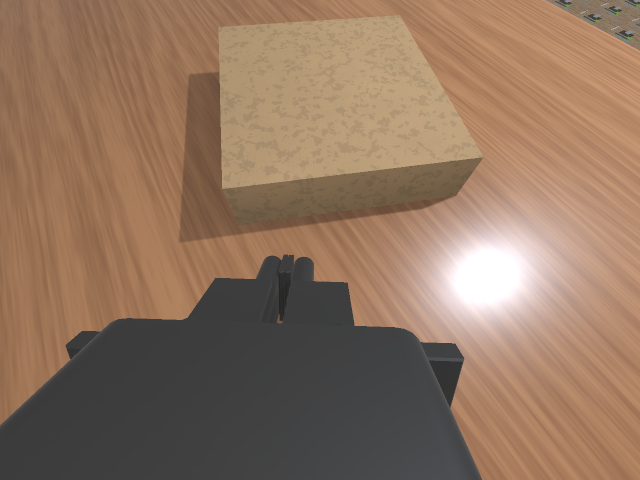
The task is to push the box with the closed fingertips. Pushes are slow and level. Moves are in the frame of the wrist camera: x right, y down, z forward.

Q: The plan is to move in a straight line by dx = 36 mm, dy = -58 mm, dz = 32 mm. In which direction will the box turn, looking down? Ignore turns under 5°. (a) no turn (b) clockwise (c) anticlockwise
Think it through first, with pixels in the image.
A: The push goes from (288, 277) to (365, 156).
In the image, it goes mostly up.
The center of mass is at (329, 106). Projected to the push's height, it's at (330, 101).
The push's line passes right of the center of mass.
Pushing up, right of the center of mass, turns it counterclockwise.
Answer: c
